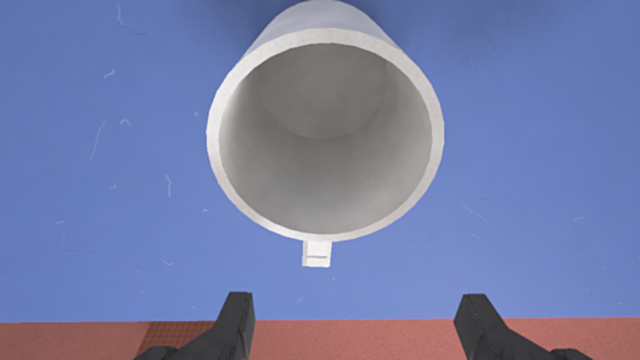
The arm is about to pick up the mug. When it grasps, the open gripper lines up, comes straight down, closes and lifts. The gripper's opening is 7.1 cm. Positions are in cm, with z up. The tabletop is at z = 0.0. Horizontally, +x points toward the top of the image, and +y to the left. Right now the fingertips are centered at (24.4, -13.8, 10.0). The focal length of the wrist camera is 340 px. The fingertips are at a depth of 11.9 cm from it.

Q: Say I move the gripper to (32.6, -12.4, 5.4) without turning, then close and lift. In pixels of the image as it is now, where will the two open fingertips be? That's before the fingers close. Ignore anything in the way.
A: (208, 30) and (420, 34)

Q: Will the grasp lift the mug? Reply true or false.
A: false

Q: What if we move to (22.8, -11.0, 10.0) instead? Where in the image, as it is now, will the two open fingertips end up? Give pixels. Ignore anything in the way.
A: (184, 335) and (374, 336)

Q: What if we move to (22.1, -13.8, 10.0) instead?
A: (260, 345) and (444, 346)
